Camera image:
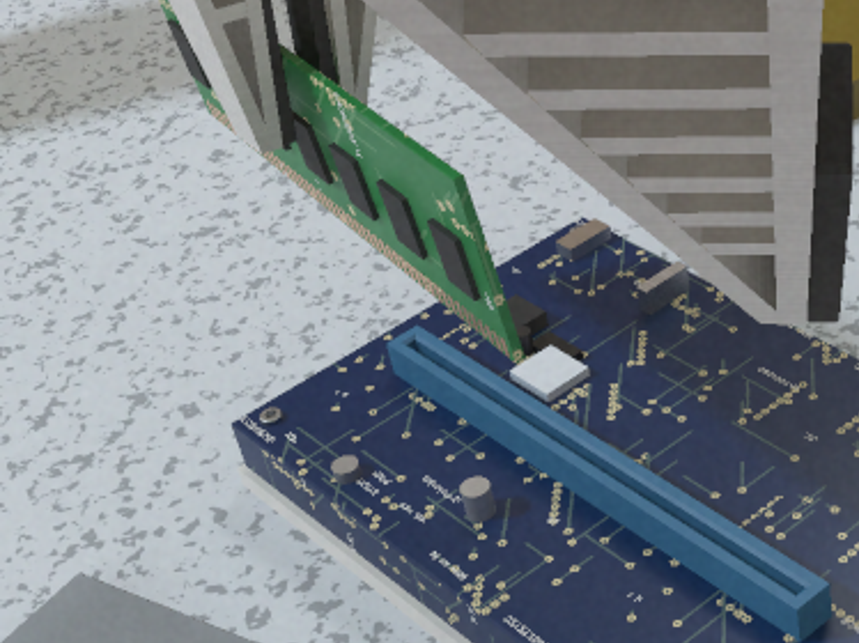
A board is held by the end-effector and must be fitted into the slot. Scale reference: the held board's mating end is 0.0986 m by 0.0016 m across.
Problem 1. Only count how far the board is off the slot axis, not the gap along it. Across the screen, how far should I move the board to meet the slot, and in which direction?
28.3 mm to the right
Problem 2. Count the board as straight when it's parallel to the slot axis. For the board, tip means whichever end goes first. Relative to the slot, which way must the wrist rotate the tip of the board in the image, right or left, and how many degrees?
Left, 5 degrees
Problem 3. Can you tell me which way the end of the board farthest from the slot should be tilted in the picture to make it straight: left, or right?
Right
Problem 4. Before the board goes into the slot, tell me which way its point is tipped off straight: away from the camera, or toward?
Away
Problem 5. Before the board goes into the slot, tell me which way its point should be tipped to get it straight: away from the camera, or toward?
Toward
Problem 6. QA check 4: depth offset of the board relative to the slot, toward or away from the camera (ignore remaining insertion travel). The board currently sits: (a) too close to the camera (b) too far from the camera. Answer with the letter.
b
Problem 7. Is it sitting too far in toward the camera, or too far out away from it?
Too far out away from it
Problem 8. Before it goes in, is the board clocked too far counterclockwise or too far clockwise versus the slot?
clockwise
